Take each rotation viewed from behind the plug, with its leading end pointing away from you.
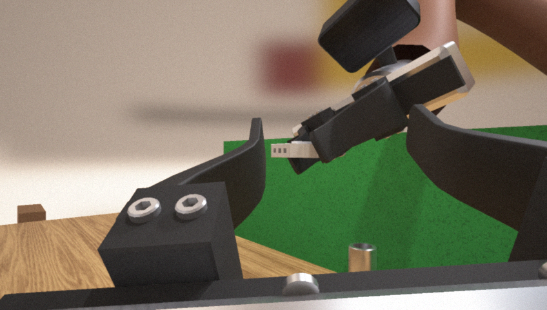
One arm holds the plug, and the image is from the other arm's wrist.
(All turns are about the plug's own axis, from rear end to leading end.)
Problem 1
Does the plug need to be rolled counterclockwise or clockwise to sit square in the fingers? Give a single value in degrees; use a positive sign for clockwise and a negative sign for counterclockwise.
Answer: 20
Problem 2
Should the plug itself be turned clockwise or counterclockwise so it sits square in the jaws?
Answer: Clockwise
